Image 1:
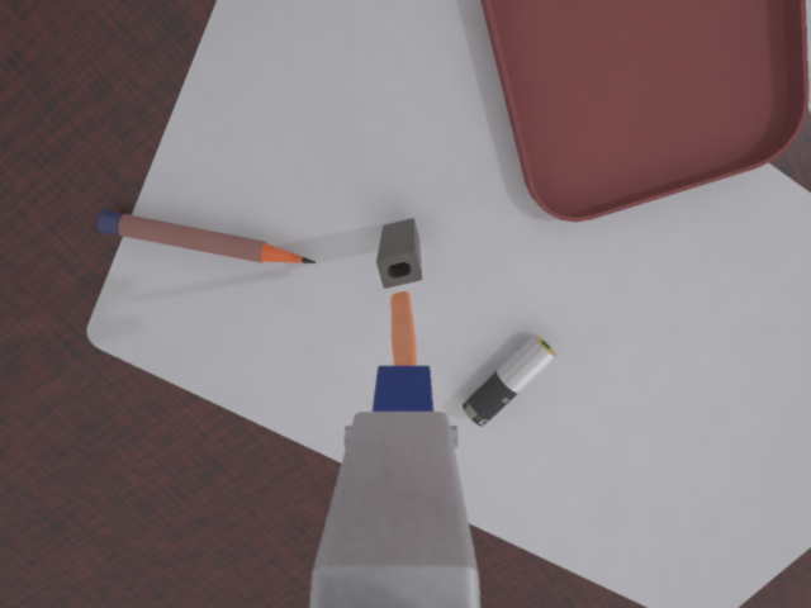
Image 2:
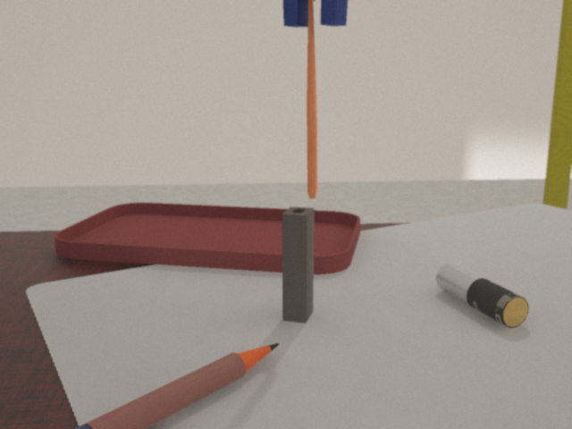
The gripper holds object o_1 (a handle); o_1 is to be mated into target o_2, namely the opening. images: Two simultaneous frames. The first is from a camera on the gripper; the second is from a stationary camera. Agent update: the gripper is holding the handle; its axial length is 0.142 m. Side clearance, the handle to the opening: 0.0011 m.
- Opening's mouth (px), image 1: [399, 270]
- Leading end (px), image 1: [400, 294]
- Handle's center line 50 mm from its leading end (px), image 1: [403, 336]
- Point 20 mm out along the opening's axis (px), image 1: [398, 284]
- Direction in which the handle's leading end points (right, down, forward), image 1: [-0.03, -0.35, 0.94]
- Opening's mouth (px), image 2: [298, 210]
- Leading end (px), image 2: [312, 198]
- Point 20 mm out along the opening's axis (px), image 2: [298, 179]
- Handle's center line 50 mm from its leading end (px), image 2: [311, 115]
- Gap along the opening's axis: 9.2 mm
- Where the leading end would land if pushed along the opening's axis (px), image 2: [312, 212]
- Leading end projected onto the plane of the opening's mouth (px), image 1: [400, 288]

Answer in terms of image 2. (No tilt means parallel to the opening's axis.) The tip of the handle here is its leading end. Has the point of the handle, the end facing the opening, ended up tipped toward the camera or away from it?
Toward the camera

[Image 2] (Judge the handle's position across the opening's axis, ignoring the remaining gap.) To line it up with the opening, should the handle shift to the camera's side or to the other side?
the other side

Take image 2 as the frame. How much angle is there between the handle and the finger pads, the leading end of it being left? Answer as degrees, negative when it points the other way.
-2

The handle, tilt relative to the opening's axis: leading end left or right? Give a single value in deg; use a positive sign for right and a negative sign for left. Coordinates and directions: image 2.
1

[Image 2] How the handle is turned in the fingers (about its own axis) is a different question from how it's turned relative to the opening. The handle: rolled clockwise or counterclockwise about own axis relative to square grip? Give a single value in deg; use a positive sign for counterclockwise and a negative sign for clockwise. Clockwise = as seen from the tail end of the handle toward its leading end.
14

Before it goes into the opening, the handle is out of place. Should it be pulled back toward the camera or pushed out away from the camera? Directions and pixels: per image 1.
Pulled back

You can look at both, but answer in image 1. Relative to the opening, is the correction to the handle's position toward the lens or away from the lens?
Toward the lens
